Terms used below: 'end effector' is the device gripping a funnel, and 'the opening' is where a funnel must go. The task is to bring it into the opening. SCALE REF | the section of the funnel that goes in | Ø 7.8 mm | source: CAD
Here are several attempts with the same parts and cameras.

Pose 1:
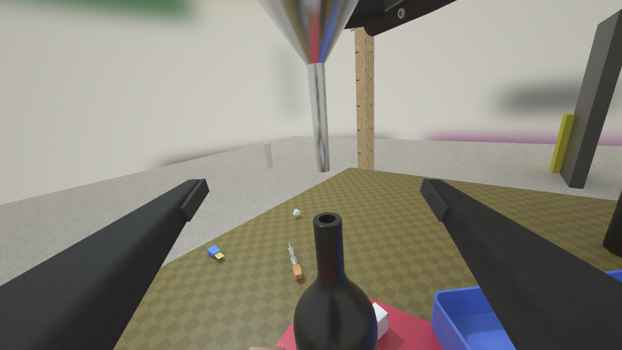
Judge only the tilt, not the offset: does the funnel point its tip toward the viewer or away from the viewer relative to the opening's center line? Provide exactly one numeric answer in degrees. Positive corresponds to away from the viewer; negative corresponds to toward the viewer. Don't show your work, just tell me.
0

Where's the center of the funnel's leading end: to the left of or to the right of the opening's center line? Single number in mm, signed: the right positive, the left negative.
0

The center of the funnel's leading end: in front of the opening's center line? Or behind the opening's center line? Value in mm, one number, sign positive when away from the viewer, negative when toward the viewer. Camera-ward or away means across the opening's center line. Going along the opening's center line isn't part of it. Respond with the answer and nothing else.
0

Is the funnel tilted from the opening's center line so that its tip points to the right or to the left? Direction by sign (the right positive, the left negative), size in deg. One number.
0

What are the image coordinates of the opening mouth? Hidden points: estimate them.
[327, 218]

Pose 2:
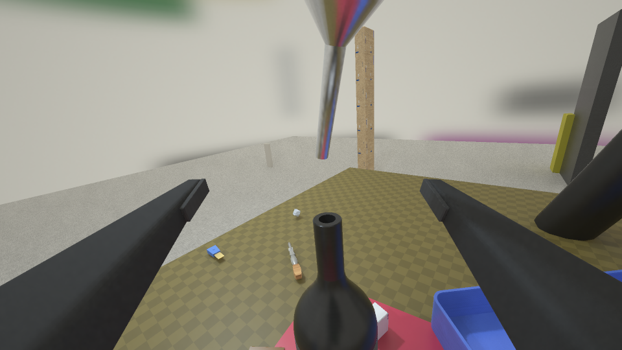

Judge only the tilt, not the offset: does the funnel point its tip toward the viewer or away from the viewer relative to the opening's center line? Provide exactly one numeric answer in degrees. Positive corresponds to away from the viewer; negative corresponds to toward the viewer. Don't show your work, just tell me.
19

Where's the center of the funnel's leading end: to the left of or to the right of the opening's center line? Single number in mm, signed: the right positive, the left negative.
0

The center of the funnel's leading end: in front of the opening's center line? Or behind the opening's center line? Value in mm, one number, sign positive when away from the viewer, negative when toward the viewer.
2

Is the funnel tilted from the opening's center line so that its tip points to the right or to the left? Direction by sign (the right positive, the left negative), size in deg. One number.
-10

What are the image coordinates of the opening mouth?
[327, 218]

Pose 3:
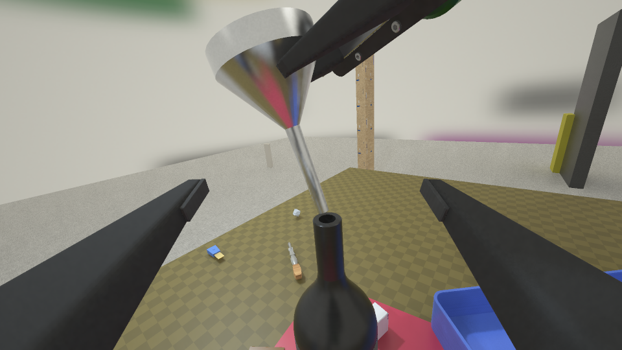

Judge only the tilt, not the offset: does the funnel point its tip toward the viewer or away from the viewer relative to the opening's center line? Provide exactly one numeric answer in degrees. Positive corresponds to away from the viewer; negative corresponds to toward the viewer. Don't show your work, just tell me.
-5

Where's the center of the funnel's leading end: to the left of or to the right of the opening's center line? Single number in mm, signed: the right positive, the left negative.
-2

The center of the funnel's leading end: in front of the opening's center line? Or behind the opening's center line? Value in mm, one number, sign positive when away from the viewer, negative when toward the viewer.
4

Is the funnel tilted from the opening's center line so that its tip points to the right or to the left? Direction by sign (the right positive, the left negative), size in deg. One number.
15

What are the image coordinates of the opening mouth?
[327, 218]

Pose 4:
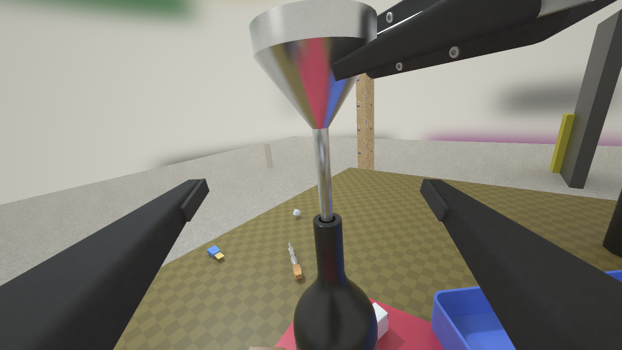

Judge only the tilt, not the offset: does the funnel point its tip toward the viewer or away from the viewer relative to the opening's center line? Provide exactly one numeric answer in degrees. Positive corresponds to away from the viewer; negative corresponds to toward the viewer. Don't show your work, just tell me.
0

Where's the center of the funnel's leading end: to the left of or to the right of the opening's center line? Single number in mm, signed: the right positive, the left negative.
0

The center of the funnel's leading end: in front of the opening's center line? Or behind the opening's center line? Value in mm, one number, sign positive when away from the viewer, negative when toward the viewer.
0

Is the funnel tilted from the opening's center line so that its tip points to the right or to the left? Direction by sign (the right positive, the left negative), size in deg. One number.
0

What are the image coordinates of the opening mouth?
[327, 218]
